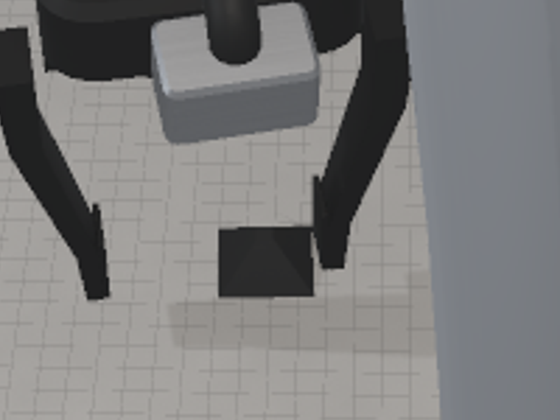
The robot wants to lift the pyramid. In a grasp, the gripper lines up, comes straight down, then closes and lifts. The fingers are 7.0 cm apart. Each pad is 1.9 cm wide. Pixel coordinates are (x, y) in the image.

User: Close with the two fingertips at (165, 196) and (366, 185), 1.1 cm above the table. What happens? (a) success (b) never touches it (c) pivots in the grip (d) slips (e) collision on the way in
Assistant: b
